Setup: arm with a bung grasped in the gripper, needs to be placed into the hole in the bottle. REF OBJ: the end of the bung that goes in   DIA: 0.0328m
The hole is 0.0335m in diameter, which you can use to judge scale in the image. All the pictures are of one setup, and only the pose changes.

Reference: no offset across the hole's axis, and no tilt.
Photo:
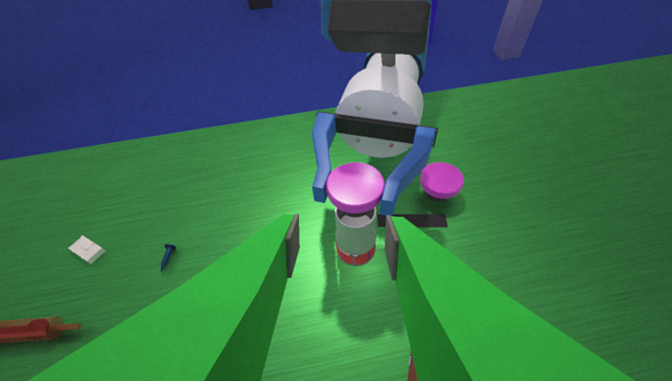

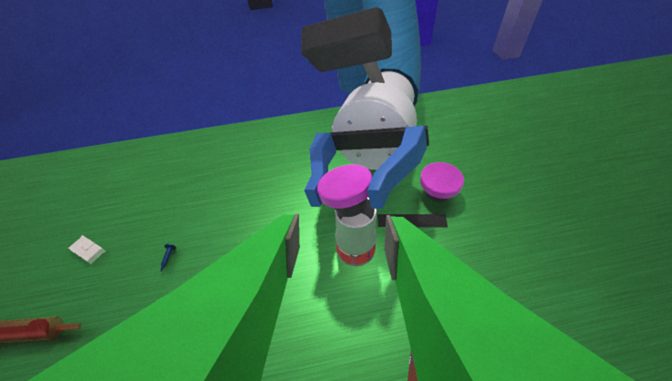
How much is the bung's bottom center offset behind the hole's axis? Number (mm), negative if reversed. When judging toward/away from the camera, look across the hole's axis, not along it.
1.5
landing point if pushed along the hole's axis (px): [351, 208]
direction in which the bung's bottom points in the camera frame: [0.25, 0.76, 0.60]
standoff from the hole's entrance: 4.3 mm

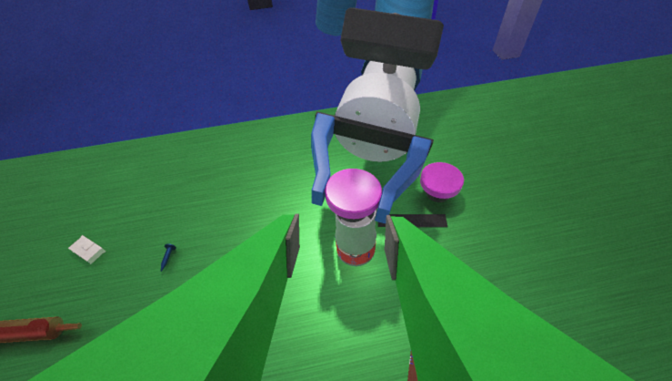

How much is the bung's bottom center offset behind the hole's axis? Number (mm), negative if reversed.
0.7
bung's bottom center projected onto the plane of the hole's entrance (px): [352, 209]
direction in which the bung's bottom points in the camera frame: [0.00, 0.63, 0.78]
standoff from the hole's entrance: 0.7 mm

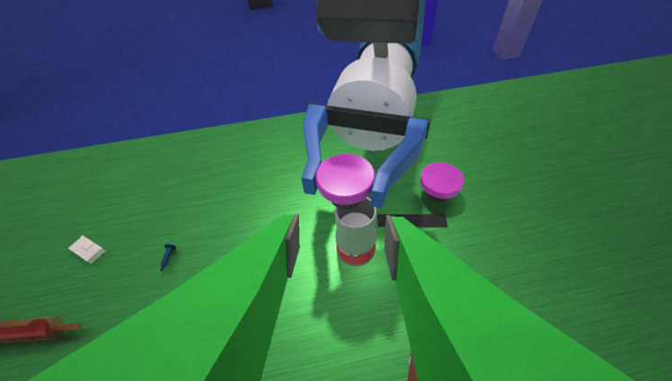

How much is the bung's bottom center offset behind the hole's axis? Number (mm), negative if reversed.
2.5
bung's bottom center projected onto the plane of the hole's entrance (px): [346, 207]
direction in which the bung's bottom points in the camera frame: [0.04, 0.63, 0.77]
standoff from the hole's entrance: 16.7 mm

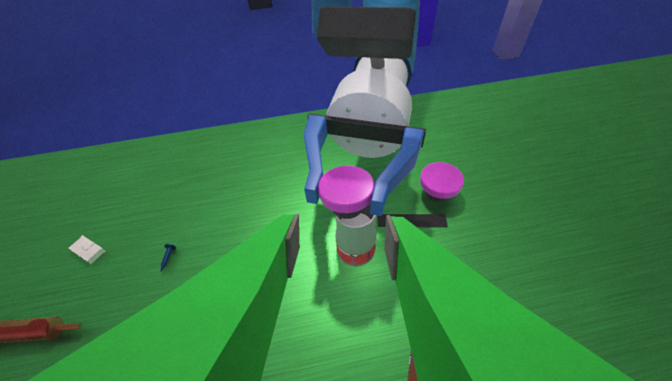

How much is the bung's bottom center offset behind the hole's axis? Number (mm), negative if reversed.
3.1
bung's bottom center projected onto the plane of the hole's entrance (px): [347, 207]
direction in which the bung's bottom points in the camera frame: [0.06, 0.68, 0.73]
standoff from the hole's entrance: 1.6 mm

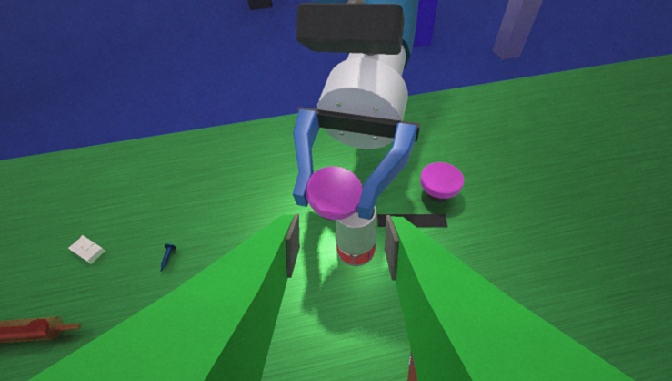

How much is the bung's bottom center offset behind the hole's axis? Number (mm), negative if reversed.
3.4
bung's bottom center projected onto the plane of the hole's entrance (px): [331, 208]
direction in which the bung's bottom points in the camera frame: [-0.16, 0.53, 0.83]
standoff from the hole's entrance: 3.4 mm
